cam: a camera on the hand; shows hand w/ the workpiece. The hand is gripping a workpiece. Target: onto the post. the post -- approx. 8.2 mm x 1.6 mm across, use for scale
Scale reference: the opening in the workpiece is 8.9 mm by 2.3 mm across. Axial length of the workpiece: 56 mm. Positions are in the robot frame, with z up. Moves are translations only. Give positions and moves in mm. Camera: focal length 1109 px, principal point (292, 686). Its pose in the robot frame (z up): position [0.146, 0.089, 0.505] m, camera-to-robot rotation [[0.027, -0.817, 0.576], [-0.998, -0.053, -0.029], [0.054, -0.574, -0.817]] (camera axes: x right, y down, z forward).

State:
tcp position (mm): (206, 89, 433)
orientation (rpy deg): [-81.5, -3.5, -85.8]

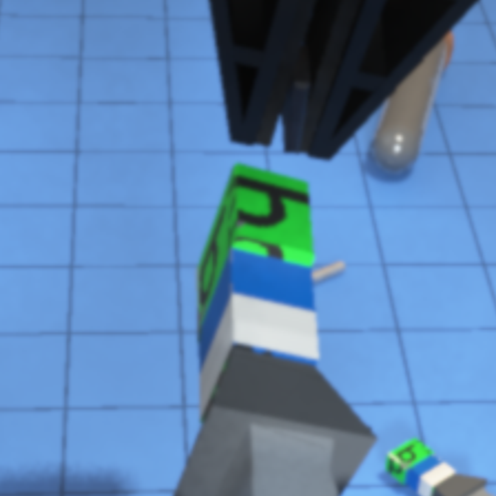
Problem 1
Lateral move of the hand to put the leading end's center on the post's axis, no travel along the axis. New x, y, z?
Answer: (206, 84, 437)
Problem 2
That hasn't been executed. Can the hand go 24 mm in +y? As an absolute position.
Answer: (206, 113, 433)
